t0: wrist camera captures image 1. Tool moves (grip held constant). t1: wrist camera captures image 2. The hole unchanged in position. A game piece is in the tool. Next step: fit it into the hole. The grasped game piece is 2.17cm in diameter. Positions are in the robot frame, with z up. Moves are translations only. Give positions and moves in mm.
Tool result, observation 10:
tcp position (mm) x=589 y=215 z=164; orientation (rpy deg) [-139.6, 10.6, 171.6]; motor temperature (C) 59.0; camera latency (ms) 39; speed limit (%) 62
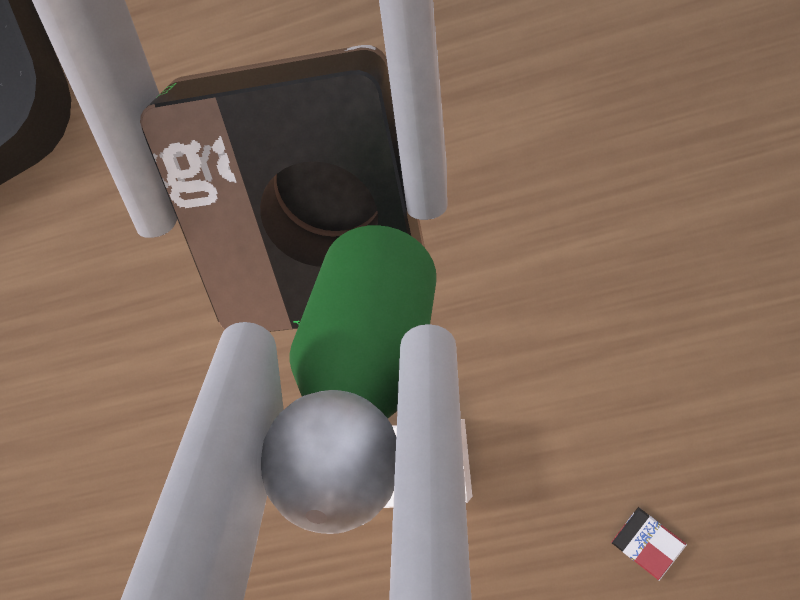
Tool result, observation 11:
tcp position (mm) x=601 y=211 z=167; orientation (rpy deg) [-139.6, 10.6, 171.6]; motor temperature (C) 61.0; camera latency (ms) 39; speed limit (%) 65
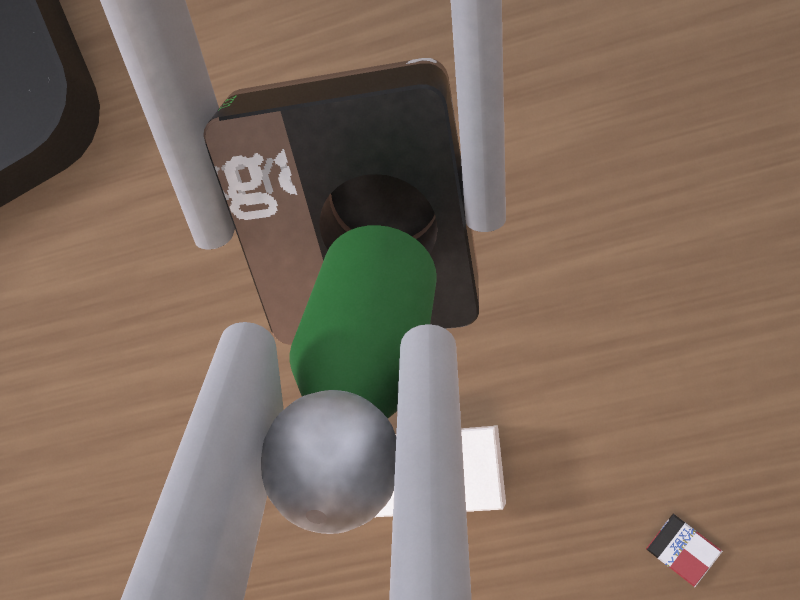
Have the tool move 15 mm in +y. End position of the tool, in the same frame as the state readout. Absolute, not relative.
x=601 y=226 z=167

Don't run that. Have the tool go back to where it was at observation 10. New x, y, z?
x=589 y=215 z=164
